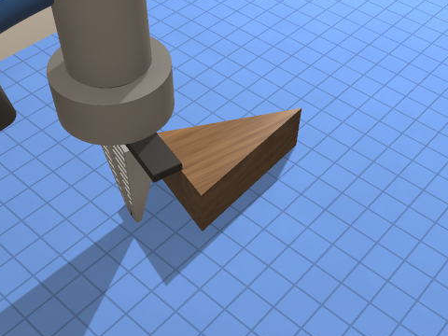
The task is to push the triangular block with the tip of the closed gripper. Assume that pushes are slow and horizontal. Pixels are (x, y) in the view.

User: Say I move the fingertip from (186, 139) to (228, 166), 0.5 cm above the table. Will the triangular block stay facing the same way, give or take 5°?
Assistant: No.
